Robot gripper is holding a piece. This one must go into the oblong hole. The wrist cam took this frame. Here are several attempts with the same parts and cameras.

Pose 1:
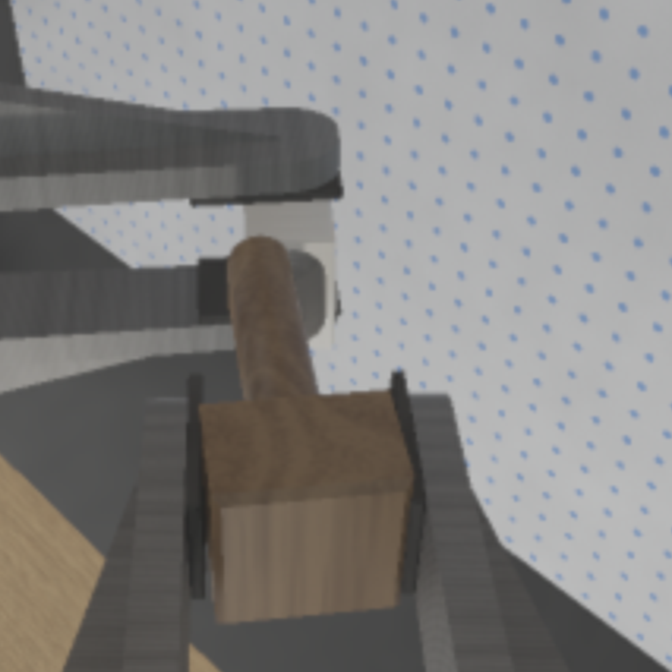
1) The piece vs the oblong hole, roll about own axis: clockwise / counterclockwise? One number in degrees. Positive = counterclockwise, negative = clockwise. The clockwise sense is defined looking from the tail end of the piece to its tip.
-1
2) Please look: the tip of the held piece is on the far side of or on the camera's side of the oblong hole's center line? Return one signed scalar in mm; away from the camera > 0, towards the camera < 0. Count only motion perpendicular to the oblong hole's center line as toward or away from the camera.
-3.6
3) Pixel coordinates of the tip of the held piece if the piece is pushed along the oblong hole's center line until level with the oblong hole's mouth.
(258, 278)

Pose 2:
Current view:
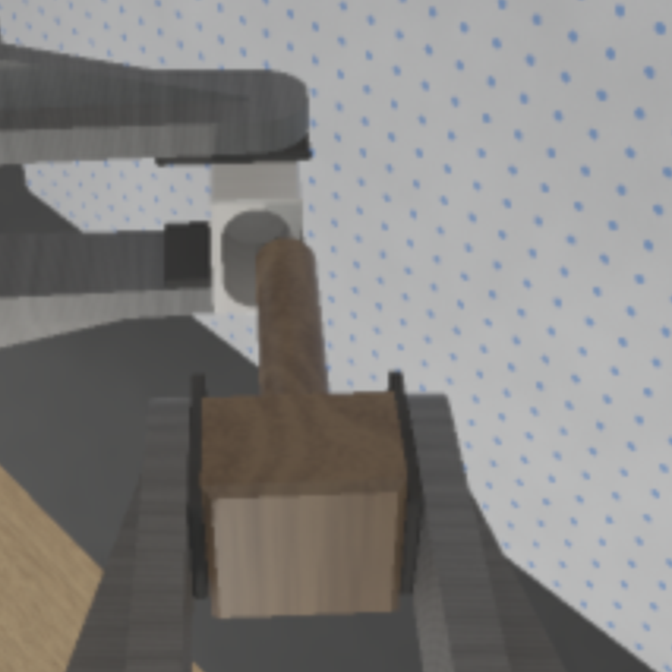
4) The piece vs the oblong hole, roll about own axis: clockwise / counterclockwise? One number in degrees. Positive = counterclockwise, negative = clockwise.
1
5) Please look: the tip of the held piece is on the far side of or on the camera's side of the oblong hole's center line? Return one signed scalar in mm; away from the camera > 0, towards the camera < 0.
2.2
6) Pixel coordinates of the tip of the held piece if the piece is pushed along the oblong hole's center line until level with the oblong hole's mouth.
(285, 272)

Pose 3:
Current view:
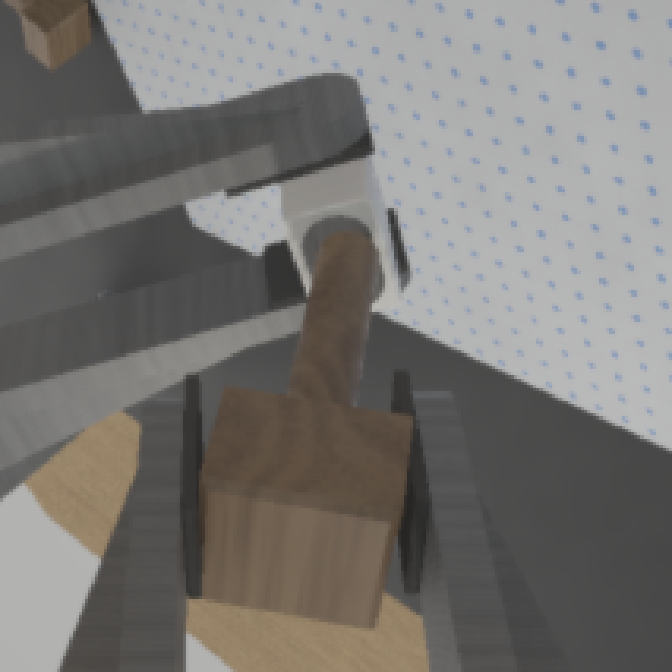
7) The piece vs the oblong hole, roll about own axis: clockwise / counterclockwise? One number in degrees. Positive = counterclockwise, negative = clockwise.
-22
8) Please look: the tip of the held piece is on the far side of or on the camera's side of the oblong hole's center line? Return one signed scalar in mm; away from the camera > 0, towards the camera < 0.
0.5
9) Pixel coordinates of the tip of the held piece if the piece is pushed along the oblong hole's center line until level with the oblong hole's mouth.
(344, 267)

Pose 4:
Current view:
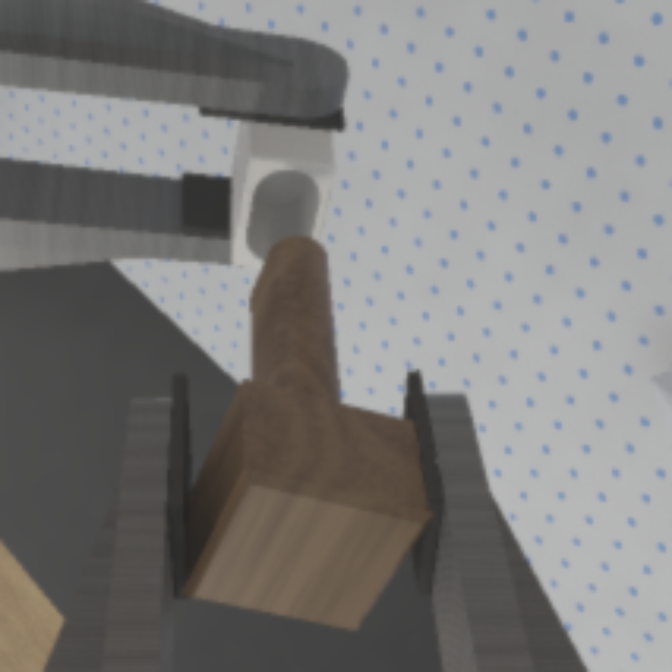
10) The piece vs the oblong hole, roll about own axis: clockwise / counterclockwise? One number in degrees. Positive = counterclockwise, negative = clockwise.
-10
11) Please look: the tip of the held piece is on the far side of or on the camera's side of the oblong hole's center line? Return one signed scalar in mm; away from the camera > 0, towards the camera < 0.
0.4
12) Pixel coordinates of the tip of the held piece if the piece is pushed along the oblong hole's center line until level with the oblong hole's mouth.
(285, 220)

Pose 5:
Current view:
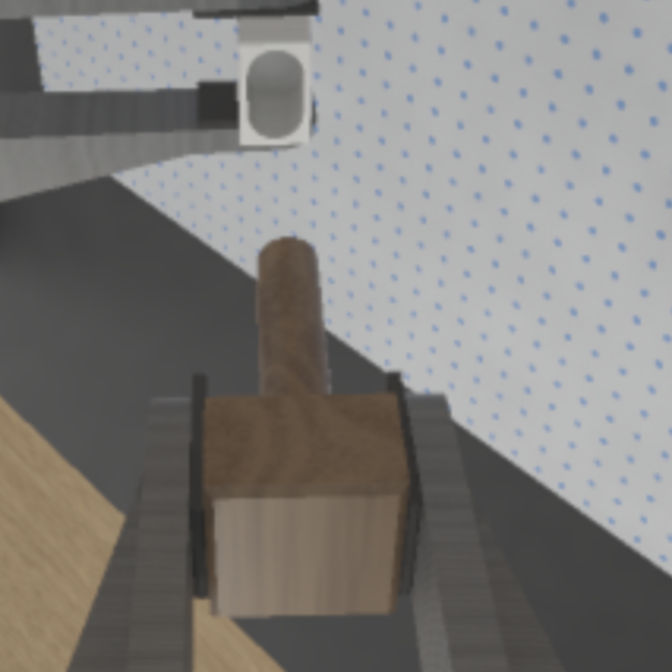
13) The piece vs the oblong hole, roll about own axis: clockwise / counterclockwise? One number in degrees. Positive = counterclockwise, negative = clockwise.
0
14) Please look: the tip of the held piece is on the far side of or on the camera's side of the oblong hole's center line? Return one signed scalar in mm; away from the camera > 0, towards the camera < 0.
0.0
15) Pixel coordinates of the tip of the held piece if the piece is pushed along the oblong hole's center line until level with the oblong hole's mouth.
(275, 95)

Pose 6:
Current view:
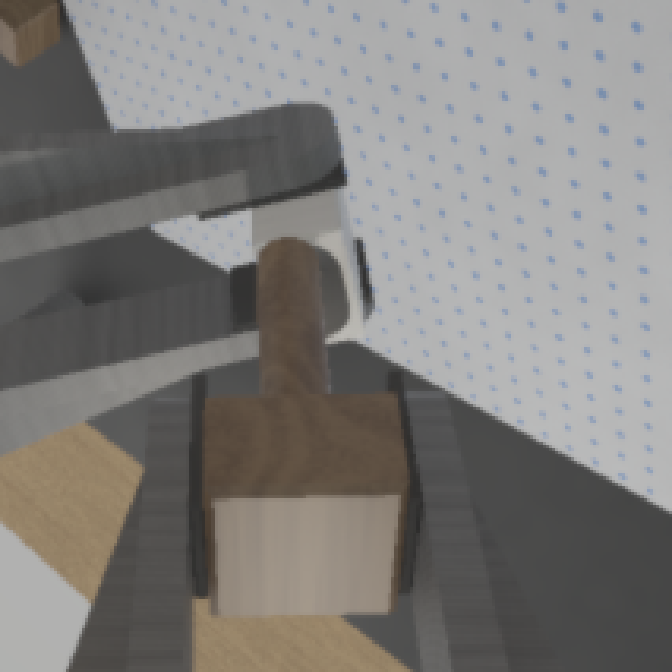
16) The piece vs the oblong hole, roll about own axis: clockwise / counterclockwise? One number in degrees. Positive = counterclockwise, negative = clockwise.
-13
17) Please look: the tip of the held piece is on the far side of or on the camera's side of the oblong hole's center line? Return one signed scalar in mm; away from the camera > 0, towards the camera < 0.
-2.3
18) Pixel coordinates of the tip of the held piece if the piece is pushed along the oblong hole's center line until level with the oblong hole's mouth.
(287, 281)

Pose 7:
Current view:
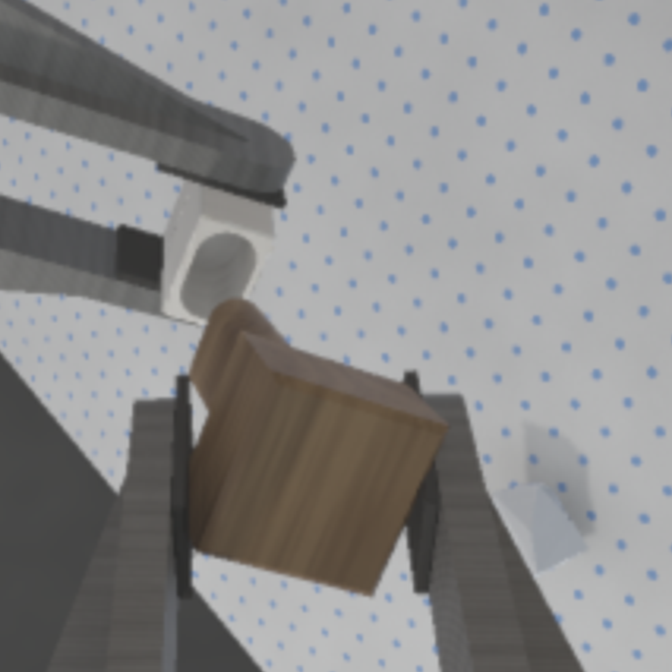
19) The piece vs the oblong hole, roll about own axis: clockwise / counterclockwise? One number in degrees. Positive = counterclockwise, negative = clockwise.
-3
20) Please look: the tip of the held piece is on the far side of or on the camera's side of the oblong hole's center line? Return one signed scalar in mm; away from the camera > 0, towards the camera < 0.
-1.9
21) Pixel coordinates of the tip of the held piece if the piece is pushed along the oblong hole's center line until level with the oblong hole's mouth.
(223, 266)

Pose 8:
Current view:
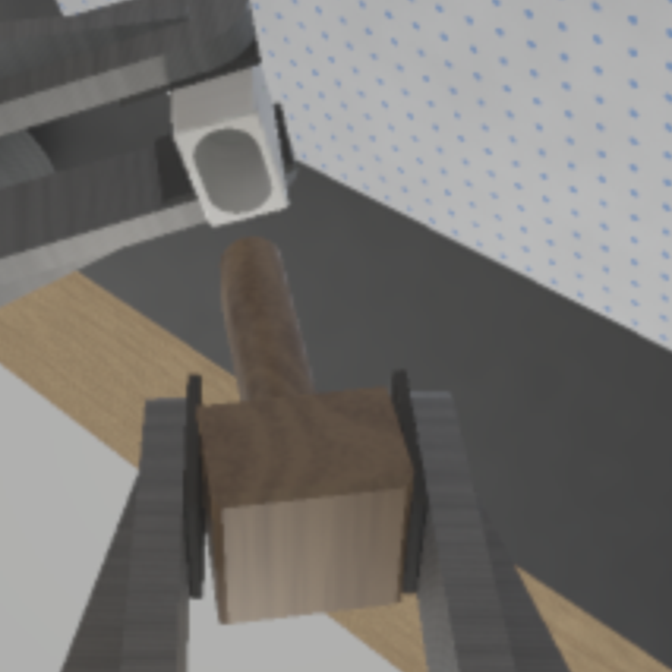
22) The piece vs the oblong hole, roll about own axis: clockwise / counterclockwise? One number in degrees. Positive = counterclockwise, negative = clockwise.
-15
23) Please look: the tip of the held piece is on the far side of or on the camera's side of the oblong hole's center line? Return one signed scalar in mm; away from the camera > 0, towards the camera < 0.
3.0
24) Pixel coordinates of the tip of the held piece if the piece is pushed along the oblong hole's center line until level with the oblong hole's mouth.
(239, 188)
